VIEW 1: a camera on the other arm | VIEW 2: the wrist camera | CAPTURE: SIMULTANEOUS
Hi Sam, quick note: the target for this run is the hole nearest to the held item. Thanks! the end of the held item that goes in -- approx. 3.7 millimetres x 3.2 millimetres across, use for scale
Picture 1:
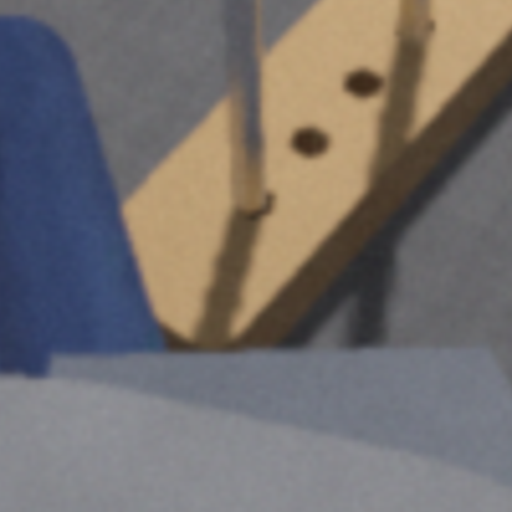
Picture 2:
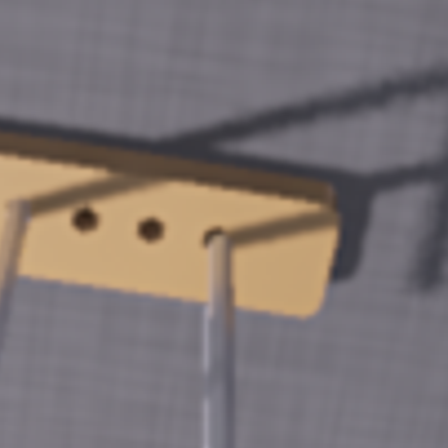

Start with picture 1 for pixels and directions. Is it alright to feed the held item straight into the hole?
Yes. It's lined up and straight, so guide it straight in.

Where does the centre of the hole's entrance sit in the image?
[254, 201]

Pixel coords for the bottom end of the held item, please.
[249, 199]

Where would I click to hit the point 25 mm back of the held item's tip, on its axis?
[242, 29]

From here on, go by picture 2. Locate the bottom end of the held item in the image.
[220, 244]

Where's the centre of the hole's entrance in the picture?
[216, 239]

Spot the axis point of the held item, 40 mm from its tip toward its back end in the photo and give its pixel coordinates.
[220, 391]

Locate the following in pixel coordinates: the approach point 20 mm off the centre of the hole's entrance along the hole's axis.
[215, 307]

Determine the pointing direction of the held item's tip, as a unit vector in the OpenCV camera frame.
[-0.04, -0.56, 0.83]

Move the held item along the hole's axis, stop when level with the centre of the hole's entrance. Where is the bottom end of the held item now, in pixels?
[220, 241]

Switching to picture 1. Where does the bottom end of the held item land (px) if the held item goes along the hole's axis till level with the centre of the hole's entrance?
[249, 205]
